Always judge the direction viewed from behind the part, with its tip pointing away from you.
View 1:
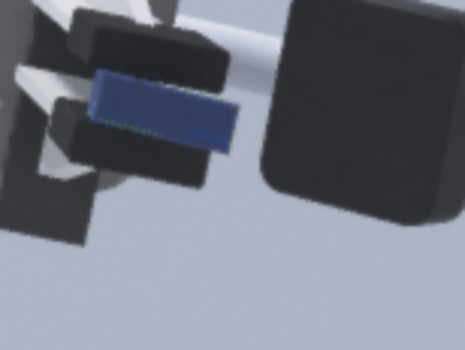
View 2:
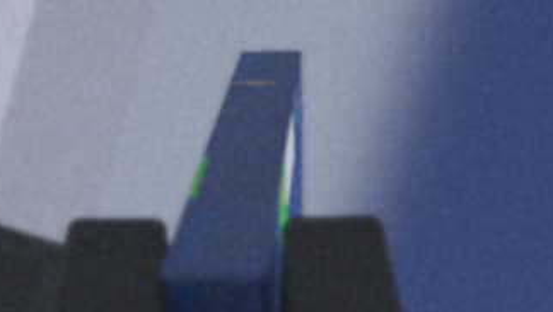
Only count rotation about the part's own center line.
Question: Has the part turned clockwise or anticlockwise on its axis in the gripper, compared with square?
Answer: Anticlockwise
